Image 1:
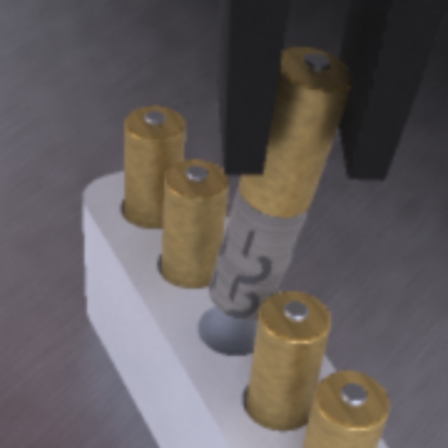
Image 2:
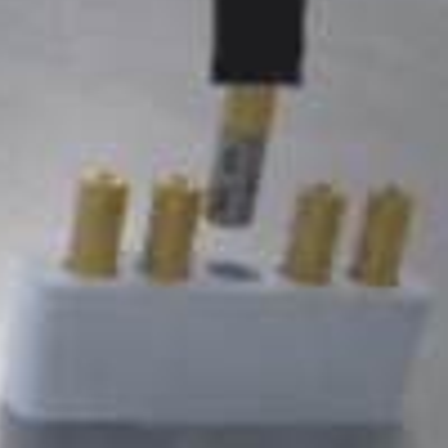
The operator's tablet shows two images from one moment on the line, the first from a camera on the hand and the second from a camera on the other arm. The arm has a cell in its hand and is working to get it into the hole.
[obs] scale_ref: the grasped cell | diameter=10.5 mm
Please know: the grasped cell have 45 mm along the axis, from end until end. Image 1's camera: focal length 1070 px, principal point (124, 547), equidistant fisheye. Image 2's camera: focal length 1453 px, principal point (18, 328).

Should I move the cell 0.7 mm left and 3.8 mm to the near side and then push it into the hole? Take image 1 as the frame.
Not yet. That move goes the wrong way. Tilt the cell's top 8 degrees left, pivoting on its bottom. Shift the cell 0.7 mm left and 3.8 mm to the far side. Then slide it straight in.
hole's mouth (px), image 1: (233, 329)
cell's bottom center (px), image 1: (241, 297)
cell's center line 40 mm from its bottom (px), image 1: (307, 92)
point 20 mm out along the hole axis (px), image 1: (243, 241)
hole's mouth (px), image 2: (235, 272)
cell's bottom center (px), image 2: (227, 218)
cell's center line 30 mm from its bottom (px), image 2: (252, 88)
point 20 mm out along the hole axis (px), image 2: (252, 185)
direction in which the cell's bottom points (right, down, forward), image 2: [-0.09, 0.85, 0.52]
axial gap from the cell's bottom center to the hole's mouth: 11.8 mm
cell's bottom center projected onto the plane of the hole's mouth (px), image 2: (217, 269)
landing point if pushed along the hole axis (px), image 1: (235, 346)

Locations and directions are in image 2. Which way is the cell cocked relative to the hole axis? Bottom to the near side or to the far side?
far side

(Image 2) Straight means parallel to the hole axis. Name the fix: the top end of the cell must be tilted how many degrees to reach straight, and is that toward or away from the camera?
8 degrees away from the camera
